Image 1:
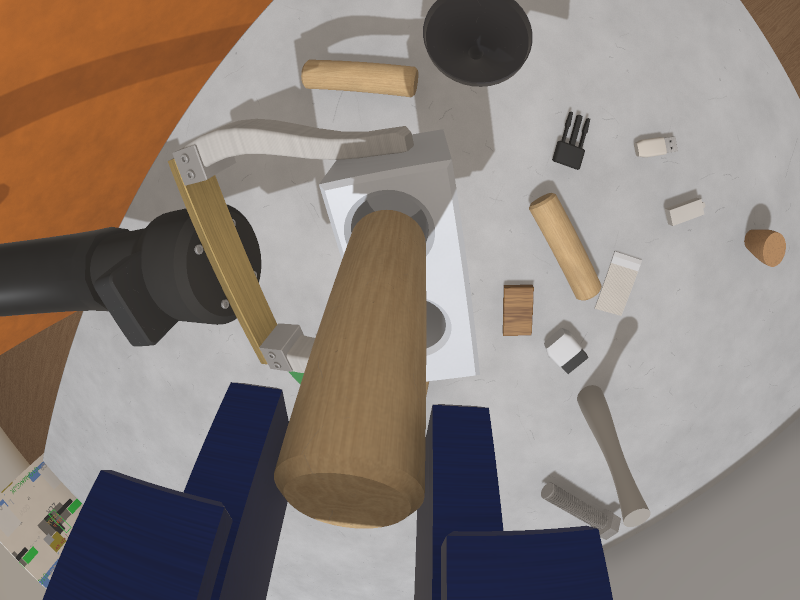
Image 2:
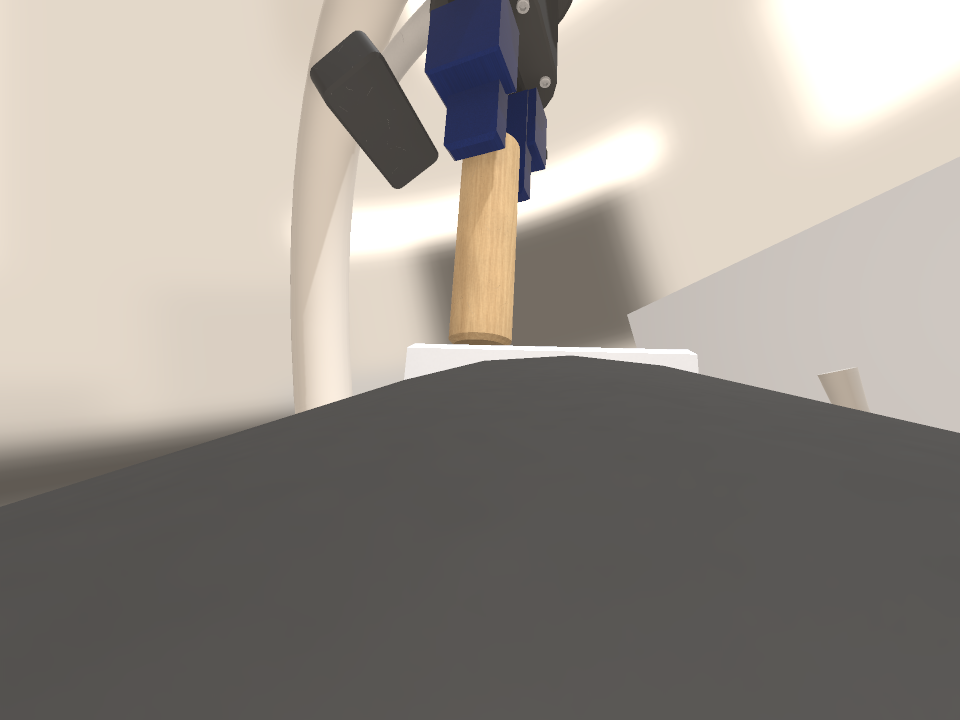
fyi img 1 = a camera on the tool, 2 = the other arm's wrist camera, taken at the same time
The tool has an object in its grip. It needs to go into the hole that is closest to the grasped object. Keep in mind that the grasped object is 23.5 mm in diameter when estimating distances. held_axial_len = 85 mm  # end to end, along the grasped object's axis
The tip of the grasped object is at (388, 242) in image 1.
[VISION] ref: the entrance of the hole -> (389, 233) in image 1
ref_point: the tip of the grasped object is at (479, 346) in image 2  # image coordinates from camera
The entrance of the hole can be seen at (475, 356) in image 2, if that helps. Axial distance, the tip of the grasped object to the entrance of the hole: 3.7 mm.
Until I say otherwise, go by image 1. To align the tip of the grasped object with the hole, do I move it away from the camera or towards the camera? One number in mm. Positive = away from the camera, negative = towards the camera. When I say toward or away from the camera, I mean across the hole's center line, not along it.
-1.3
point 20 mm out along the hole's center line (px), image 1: (384, 264)
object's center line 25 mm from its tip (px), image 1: (380, 285)
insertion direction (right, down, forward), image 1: [0.05, -0.57, 0.82]
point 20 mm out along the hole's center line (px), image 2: (478, 304)
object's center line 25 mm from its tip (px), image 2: (483, 283)
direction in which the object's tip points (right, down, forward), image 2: [-0.05, 0.98, -0.20]
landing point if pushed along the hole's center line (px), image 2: (479, 355)
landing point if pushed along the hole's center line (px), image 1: (389, 236)
